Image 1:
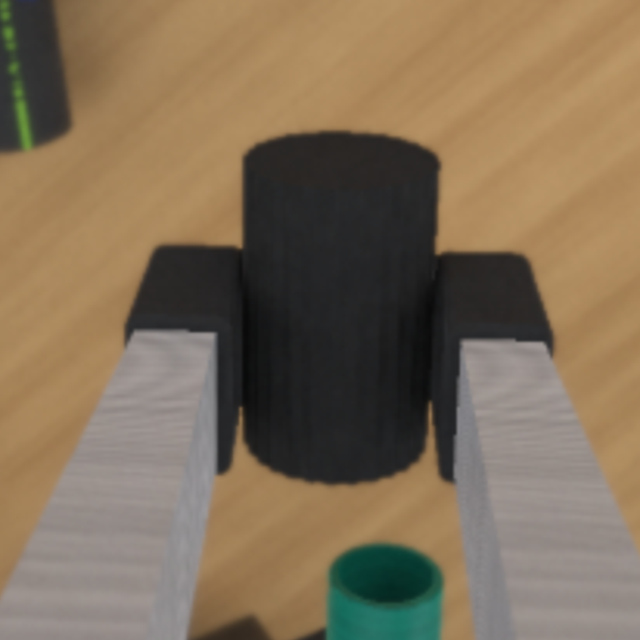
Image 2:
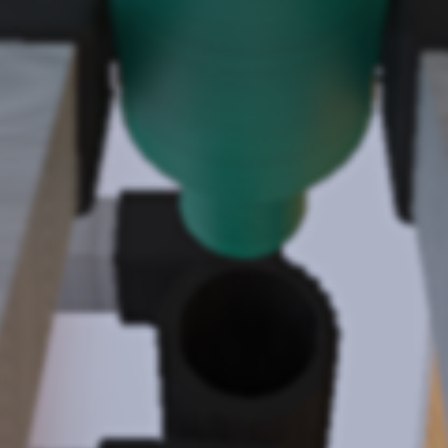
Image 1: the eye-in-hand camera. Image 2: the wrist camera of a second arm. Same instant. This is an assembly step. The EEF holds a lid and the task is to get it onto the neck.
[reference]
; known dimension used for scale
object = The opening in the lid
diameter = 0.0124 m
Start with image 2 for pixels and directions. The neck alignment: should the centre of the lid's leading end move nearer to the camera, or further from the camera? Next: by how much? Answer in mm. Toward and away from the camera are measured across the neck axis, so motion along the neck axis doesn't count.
4.9 mm further
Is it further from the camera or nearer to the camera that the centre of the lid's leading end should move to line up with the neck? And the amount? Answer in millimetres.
4.9 mm further
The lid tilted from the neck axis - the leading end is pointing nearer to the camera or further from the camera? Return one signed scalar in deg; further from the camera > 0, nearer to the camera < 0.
0
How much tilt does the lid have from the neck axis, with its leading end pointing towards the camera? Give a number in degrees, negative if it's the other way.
0
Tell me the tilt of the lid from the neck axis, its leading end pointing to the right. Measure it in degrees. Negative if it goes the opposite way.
0
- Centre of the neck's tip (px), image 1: [385, 574]
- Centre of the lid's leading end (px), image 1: [334, 437]
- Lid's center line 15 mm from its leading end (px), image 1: [338, 280]
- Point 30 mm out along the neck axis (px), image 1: [397, 267]
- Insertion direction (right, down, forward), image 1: [-0.01, 0.95, 0.32]
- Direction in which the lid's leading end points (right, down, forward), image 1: [-0.01, 0.95, 0.32]
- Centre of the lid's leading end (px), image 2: [248, 331]
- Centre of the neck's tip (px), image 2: [244, 201]
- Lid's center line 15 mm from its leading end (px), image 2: [246, 406]
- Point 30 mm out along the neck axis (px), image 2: [241, 364]
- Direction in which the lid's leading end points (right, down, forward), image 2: [0.00, -0.68, -0.74]
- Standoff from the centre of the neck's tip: 13.5 mm
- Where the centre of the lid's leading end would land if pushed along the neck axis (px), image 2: [250, 254]
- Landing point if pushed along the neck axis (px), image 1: [331, 568]
